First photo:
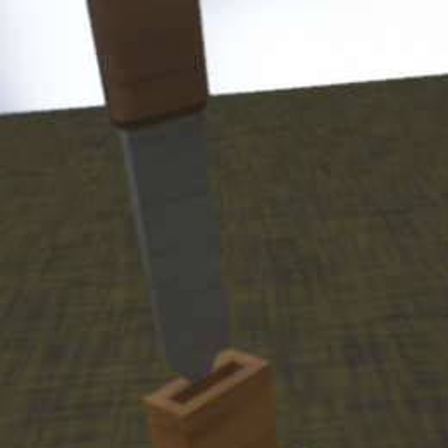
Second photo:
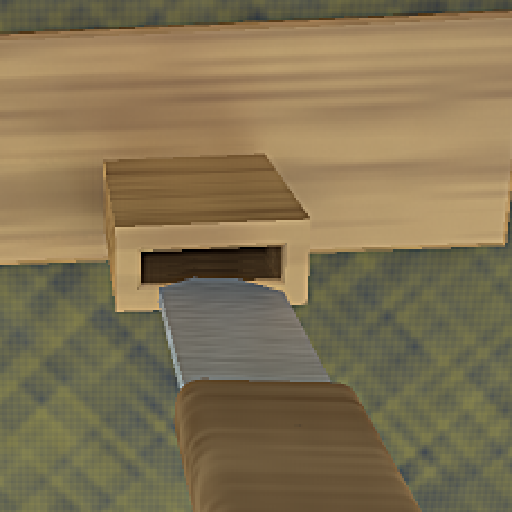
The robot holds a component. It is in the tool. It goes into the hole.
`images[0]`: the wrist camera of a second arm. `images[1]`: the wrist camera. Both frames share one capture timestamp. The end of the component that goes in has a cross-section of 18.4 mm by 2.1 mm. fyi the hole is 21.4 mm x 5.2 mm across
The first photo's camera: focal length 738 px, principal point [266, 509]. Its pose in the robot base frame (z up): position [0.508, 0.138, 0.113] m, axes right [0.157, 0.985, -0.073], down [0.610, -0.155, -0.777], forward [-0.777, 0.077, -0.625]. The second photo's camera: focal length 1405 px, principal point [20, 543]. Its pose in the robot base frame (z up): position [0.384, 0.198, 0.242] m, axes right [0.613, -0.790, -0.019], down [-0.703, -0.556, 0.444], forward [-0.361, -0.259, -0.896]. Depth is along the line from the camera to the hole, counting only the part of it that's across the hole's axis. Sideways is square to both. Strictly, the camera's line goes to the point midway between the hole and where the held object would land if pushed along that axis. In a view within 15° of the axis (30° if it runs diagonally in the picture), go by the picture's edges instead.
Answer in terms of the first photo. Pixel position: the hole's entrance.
[208, 380]
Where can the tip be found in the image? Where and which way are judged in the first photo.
[199, 376]
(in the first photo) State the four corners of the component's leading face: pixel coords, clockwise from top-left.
[186, 381], [208, 369], [211, 371], [189, 382]
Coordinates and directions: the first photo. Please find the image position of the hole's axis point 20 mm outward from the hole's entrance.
[196, 298]
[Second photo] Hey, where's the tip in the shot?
[215, 281]
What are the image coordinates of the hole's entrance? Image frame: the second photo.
[211, 266]
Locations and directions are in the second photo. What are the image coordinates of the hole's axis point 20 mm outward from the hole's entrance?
[226, 304]
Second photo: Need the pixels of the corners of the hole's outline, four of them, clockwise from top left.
[141, 252], [282, 246], [281, 280], [142, 285]
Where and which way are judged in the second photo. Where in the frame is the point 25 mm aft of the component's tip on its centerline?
[234, 332]
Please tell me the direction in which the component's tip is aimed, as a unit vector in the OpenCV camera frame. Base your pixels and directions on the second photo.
[0.02, -0.44, 0.90]
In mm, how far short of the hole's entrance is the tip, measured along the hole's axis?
0.6 mm
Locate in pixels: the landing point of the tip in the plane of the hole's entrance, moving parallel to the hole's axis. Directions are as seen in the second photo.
[214, 280]
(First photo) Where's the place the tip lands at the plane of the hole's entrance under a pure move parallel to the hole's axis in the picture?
[199, 378]
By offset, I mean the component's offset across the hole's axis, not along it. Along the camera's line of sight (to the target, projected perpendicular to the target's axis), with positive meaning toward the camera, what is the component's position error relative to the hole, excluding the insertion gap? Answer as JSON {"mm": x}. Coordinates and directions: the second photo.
{"mm": -2.3}
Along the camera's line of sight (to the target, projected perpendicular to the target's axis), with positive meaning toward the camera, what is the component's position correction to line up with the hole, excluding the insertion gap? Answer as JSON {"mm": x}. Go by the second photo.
{"mm": 2.3}
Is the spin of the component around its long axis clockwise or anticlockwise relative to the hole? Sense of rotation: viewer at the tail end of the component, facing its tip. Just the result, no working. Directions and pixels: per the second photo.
clockwise
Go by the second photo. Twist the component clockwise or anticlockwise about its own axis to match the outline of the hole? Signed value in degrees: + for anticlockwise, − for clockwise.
4
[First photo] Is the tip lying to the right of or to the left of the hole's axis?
left
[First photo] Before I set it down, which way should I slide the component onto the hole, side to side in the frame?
Right
